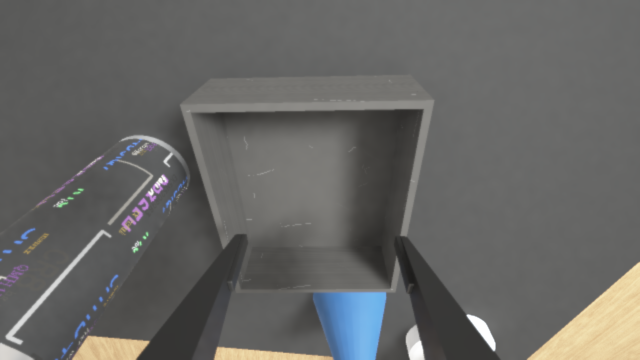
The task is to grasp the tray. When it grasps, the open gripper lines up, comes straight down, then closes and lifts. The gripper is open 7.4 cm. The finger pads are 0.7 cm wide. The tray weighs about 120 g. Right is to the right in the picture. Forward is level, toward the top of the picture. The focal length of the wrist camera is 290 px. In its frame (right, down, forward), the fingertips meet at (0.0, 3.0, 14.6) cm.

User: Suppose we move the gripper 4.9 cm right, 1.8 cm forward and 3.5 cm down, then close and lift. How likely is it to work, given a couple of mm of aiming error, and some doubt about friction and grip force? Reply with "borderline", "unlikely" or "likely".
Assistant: likely

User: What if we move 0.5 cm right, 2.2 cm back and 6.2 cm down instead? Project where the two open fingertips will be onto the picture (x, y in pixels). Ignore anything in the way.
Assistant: (278, 197) and (380, 198)

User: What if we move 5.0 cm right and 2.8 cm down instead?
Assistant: (343, 203) and (470, 205)

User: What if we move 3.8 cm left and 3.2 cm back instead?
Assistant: (188, 278) and (318, 280)

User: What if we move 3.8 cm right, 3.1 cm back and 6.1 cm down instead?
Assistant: (322, 207) and (422, 208)
